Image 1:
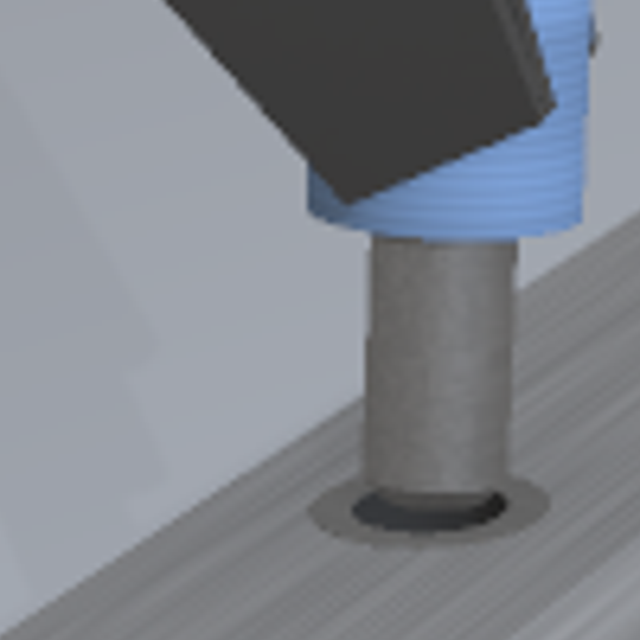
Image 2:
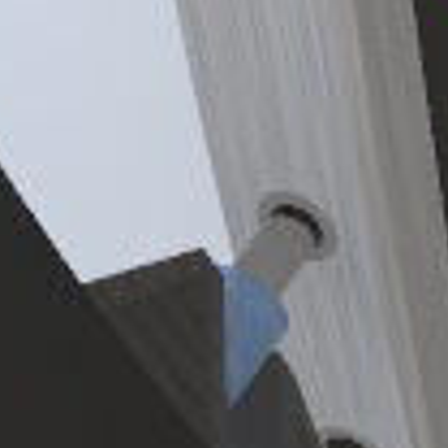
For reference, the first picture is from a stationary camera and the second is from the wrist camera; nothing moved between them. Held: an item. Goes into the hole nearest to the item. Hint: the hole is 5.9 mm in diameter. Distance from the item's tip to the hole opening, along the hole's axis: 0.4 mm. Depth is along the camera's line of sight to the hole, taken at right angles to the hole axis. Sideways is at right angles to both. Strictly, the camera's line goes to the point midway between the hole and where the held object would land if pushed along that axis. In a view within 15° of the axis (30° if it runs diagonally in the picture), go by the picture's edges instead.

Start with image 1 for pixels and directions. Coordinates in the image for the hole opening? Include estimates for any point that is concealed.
(429,508)
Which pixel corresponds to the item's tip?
(433,497)
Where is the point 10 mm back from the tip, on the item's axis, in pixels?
(444,238)
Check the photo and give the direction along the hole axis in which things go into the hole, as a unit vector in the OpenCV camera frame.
[-0.02, 0.96, 0.29]
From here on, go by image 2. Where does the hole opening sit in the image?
(296,227)
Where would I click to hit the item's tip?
(294,230)
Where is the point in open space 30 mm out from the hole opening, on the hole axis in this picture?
(129,412)
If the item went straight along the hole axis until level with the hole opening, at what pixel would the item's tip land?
(296,228)
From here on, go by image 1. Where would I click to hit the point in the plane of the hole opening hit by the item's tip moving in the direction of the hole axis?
(434,507)
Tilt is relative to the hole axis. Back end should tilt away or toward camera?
toward
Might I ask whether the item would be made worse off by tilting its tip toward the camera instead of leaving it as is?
Yes
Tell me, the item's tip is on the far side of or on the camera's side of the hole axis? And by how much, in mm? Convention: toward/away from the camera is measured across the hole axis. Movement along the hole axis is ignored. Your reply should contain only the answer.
0.1 mm to the far side
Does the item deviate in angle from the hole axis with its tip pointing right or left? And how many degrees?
4° left
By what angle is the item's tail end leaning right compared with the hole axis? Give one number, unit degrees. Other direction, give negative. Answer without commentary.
4
